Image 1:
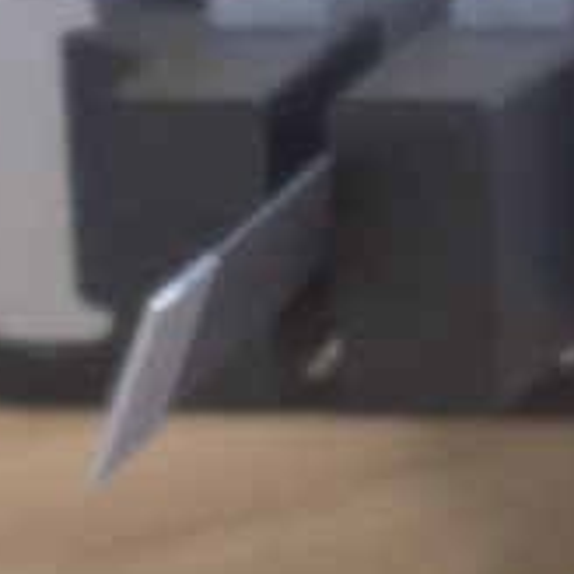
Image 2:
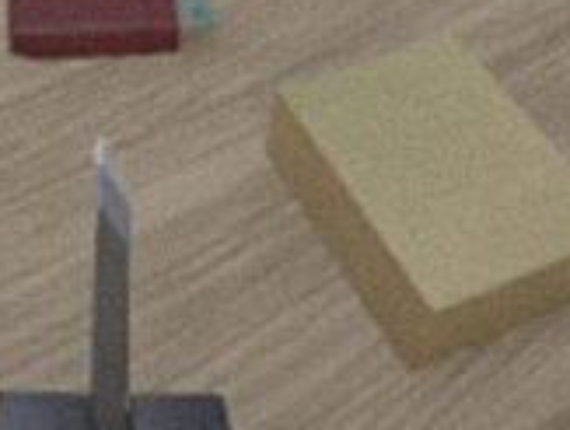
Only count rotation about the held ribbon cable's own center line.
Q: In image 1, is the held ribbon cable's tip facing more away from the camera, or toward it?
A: toward

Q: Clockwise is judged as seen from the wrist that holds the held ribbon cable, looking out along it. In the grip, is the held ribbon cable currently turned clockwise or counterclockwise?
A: counterclockwise

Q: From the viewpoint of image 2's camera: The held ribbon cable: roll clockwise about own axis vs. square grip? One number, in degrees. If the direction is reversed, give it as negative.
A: -23

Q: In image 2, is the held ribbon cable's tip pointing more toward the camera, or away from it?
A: away
